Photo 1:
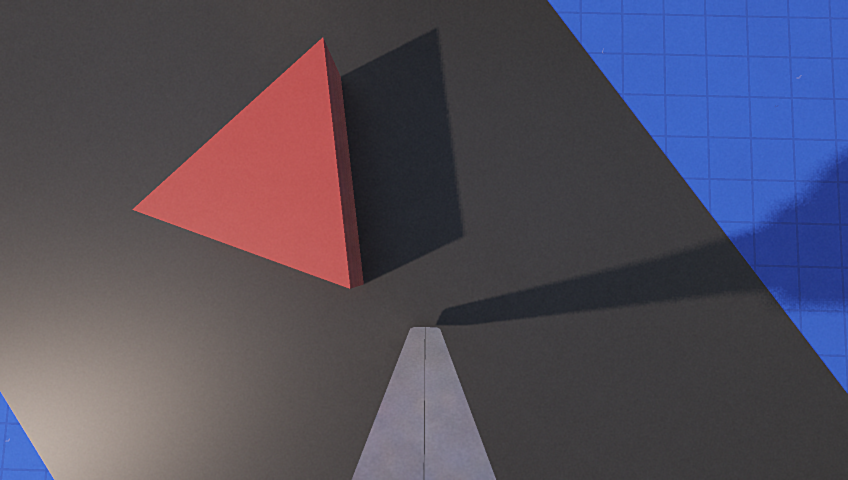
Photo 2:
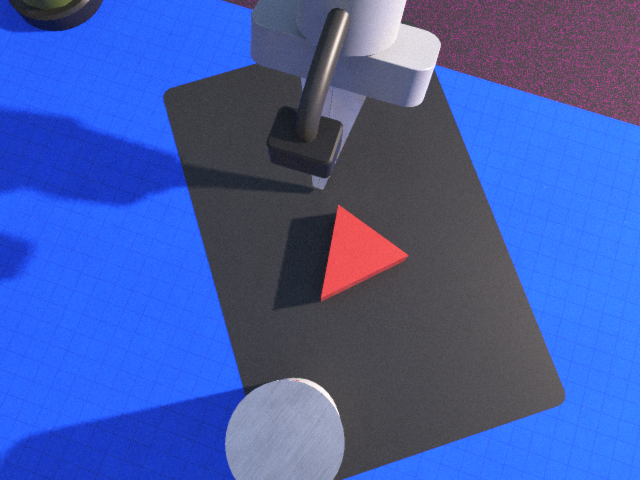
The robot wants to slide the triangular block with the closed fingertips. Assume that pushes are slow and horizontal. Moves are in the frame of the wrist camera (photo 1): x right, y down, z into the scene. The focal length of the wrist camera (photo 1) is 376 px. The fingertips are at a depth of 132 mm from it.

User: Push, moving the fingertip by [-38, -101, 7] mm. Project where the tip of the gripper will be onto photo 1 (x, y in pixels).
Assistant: [321, 54]

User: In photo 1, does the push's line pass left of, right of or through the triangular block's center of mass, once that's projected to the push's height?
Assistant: Right of it

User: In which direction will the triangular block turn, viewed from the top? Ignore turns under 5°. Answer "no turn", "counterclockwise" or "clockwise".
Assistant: counterclockwise
